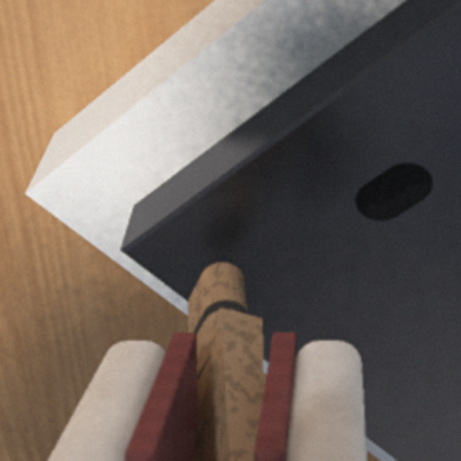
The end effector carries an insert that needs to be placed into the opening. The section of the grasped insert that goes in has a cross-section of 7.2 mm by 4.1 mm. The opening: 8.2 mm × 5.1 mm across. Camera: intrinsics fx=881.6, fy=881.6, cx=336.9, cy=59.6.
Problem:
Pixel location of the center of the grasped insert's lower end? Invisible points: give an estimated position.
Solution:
(215, 290)
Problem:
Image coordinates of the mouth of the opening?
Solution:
(393, 192)
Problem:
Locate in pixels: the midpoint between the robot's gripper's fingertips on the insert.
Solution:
(236, 409)
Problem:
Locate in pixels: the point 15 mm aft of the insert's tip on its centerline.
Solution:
(223, 413)
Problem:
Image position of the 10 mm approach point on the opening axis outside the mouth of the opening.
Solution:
(400, 266)
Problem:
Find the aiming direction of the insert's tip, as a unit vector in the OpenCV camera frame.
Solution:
[-0.17, -0.44, 0.88]
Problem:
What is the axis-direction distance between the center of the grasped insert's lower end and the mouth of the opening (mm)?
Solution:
4.1 mm
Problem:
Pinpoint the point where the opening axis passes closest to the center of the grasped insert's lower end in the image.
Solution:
(396, 220)
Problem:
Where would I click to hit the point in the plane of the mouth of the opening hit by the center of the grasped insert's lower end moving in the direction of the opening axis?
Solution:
(220, 260)
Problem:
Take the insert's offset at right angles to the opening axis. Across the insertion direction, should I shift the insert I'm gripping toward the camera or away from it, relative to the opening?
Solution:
I should shift it toward the camera.
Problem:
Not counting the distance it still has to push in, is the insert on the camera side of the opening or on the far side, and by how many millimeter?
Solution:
On the far side, 9.7 mm.
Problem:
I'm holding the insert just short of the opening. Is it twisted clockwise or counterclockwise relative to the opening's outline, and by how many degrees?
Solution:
Counterclockwise, 22.5 degrees.
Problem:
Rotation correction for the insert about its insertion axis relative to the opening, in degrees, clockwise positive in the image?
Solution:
+22.5
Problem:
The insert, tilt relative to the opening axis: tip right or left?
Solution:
left
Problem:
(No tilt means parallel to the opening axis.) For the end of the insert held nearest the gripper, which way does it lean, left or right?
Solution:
right
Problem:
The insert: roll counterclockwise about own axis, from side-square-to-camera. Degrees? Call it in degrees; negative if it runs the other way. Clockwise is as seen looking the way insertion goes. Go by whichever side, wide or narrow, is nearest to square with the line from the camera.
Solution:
-25.8
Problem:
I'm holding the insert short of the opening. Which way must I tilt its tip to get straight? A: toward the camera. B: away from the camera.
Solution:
A
